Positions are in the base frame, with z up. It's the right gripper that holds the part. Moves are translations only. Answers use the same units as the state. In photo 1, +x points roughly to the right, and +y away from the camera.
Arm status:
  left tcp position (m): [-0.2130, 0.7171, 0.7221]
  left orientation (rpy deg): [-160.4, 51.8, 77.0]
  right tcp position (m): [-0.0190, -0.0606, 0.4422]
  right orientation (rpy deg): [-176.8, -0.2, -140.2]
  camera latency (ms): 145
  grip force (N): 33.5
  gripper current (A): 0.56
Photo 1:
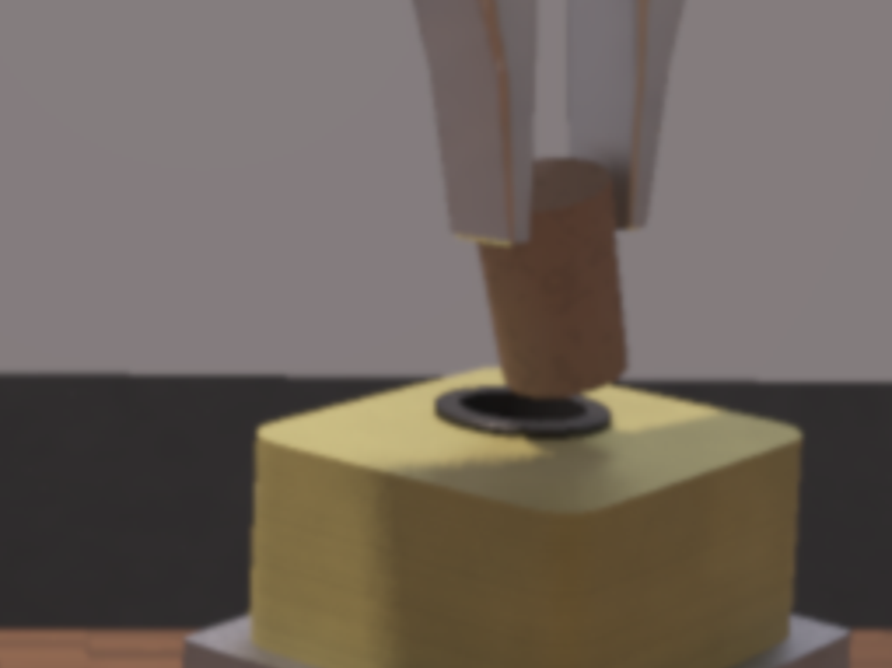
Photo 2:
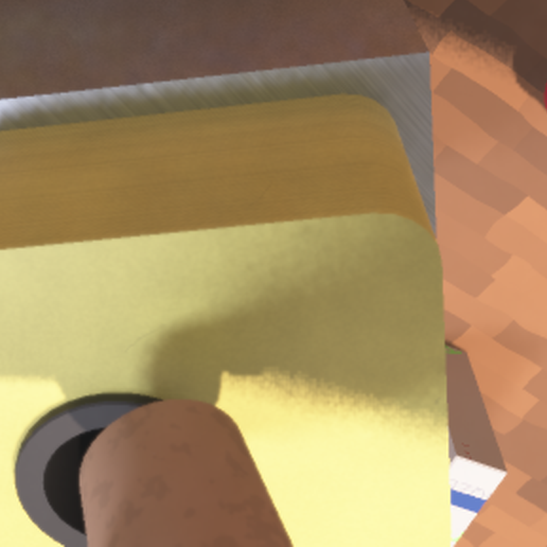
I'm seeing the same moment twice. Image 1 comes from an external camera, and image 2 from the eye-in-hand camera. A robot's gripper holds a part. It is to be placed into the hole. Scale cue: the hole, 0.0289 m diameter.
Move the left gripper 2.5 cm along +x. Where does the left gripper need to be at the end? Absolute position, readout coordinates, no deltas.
[-0.1880, 0.7171, 0.7221]
